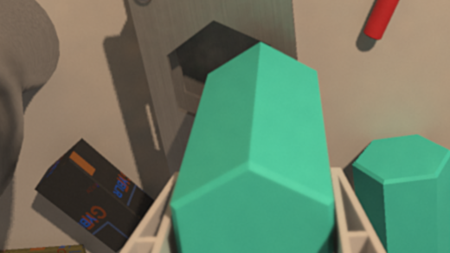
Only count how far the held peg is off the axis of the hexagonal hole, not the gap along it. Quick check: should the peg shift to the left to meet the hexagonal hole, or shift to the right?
It should shift to the left.

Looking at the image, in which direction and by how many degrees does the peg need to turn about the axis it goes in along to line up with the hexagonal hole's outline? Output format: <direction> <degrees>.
counterclockwise 4

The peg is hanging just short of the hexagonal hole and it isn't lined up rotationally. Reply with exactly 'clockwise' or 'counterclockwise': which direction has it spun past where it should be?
clockwise

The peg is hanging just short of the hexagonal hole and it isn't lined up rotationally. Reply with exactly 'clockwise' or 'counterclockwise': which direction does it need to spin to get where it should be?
counterclockwise
